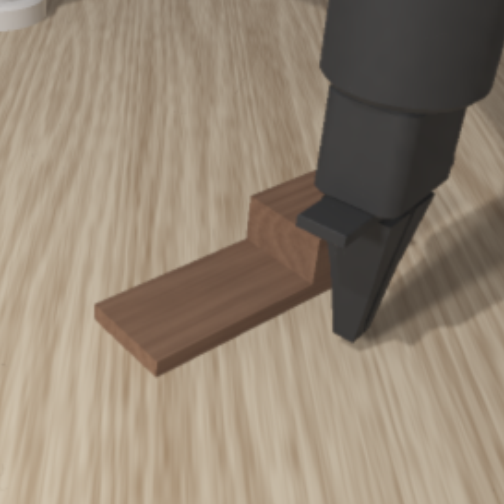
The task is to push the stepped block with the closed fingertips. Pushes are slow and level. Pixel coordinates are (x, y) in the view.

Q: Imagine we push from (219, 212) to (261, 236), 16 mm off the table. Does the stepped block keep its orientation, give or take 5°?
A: Yes.
